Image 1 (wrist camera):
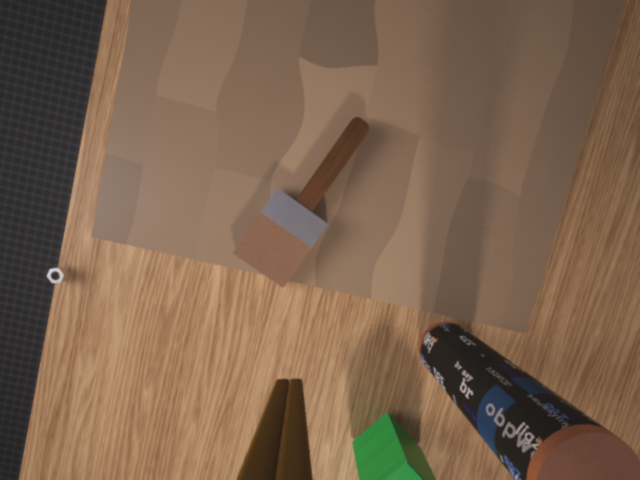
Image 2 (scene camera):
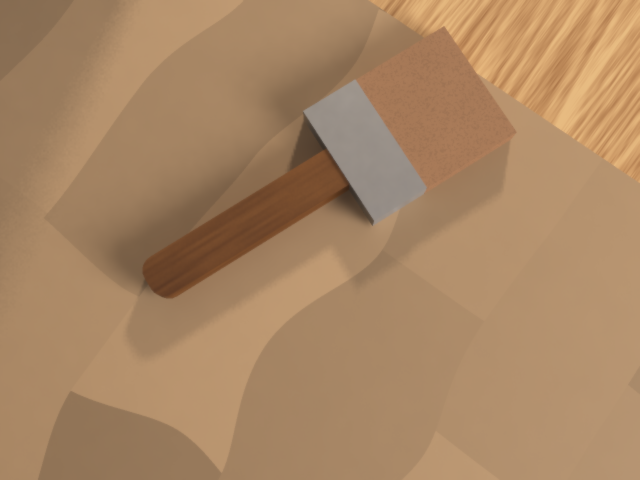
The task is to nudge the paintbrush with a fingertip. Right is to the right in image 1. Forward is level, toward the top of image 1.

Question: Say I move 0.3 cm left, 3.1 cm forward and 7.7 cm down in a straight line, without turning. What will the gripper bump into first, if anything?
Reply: Nothing
